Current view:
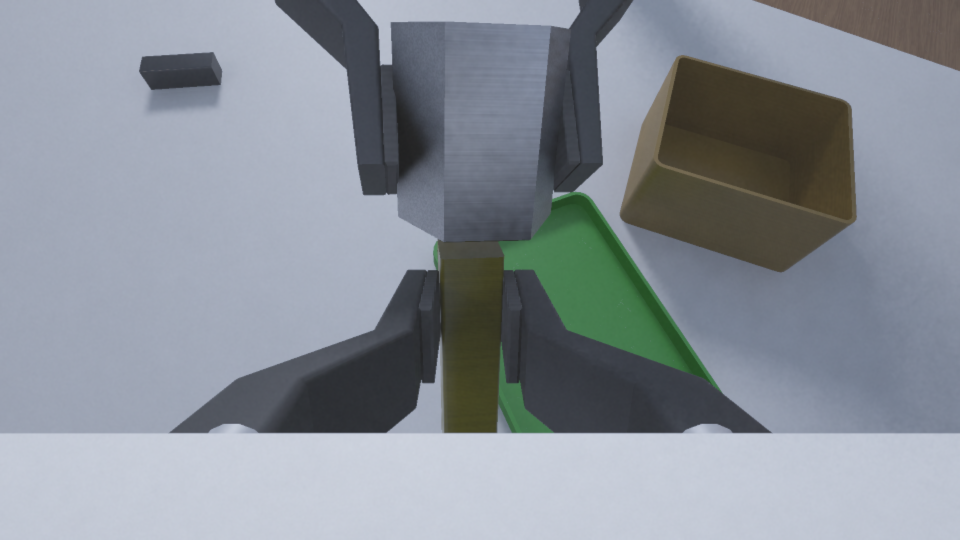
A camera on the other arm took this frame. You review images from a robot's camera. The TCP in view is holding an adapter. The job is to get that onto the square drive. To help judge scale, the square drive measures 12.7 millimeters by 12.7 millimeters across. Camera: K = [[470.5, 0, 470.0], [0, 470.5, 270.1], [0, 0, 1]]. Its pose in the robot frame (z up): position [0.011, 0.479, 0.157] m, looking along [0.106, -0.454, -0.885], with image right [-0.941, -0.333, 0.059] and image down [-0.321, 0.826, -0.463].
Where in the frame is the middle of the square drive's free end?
(469, 246)
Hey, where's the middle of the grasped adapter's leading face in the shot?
(475, 216)
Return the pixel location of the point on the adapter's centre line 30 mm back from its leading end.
(482, 51)
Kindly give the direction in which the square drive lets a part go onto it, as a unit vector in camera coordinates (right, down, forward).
[-0.01, 0.91, 0.41]
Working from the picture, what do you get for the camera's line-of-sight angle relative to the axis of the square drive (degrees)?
69 degrees
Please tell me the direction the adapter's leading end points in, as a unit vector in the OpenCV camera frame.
[-0.03, 0.90, 0.44]
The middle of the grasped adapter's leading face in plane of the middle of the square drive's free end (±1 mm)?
no
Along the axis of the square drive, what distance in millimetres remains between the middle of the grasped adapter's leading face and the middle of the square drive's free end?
6 mm
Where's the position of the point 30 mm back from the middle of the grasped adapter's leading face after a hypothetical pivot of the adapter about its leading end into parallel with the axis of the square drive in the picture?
(478, 51)
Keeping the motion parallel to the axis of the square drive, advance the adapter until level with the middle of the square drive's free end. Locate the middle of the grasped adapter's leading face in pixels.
(475, 246)
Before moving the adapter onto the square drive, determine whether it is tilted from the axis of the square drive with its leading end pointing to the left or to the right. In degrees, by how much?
left, 1 degree
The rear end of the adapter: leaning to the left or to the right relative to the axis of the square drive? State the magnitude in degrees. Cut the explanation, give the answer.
right, 1 degree
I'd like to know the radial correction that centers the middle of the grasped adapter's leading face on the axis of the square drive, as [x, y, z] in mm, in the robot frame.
[1.2, 0.4, -0.1]
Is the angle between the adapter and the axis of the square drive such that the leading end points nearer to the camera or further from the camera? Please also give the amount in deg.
further, 2 degrees
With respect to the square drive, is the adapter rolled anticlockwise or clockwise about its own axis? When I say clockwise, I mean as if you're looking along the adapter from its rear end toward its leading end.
anticlockwise
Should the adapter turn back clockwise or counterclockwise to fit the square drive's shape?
clockwise
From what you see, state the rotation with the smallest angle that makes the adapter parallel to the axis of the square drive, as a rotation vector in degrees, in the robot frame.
[1, 2, 1]
